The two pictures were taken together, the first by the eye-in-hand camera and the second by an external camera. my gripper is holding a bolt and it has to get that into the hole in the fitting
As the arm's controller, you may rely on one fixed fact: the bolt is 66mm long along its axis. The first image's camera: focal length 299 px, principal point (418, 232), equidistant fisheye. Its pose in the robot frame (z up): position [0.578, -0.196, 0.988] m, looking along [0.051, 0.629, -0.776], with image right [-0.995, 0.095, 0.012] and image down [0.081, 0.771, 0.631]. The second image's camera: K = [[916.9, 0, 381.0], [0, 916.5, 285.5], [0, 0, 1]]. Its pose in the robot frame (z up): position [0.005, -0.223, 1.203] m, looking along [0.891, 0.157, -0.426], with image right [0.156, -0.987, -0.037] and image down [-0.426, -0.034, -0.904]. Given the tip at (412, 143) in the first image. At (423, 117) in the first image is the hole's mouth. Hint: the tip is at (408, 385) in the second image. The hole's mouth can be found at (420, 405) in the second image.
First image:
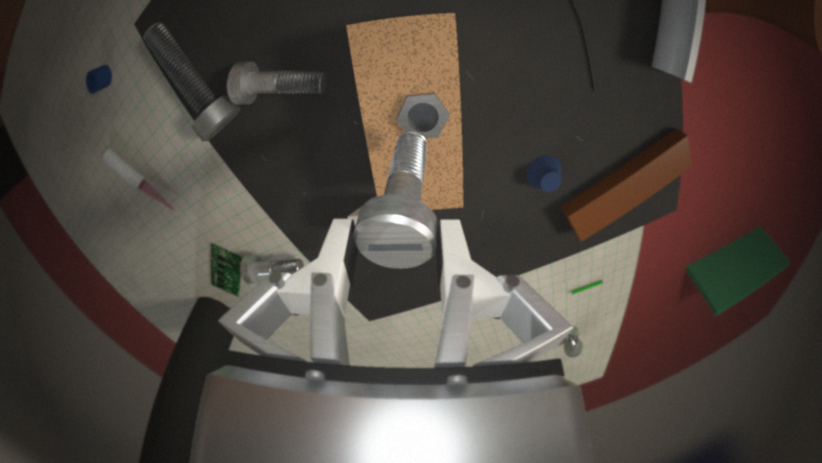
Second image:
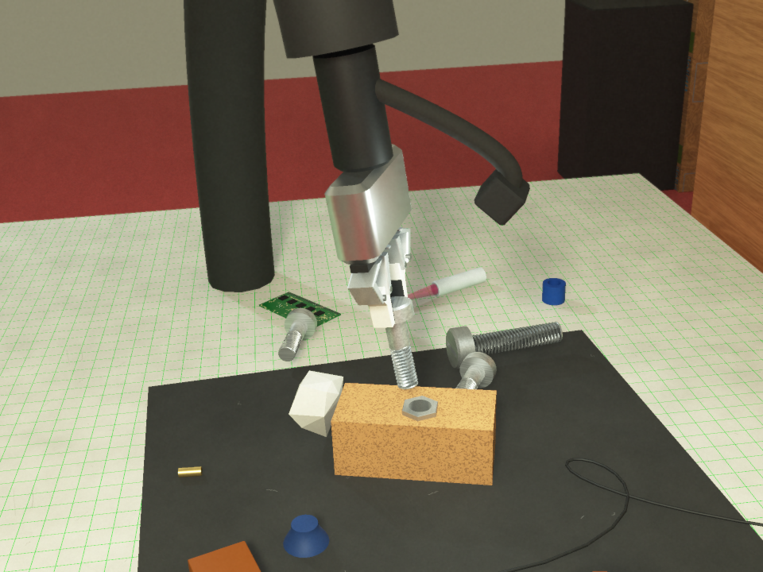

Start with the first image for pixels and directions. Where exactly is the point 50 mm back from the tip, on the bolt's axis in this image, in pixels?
(399, 214)

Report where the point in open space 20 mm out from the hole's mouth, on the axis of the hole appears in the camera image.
(424, 129)

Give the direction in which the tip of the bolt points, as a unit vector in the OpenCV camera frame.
[0.08, -0.77, 0.64]

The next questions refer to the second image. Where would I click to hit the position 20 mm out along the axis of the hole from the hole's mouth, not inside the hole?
(419, 382)

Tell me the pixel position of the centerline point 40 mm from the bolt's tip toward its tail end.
(397, 335)

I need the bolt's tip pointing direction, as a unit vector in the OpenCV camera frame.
[0.20, 0.94, 0.29]

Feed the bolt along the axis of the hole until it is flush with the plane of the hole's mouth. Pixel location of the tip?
(408, 400)

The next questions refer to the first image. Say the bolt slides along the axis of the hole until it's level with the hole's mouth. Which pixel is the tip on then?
(412, 135)

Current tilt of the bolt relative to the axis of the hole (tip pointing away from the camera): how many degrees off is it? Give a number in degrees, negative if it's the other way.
-11

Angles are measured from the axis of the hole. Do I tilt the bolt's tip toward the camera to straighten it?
No.

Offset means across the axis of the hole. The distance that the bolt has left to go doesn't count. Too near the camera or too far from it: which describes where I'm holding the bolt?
Too far from it.

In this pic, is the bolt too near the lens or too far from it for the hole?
Too far

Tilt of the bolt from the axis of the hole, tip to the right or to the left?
right

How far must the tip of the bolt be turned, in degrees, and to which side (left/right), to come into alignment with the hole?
6 degrees, left

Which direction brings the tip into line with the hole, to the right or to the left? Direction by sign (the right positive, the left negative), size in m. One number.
0.0061

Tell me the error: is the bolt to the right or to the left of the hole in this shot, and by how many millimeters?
To the left, 6.1 millimeters

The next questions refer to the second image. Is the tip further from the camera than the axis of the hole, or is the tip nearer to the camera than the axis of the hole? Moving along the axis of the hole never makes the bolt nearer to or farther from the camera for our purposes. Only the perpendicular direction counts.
further

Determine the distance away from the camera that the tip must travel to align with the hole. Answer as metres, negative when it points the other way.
-0.0080

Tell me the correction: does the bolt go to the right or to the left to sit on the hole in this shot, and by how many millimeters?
To the right, 8.5 millimeters

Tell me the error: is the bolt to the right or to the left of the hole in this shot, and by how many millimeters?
To the left, 8.5 millimeters
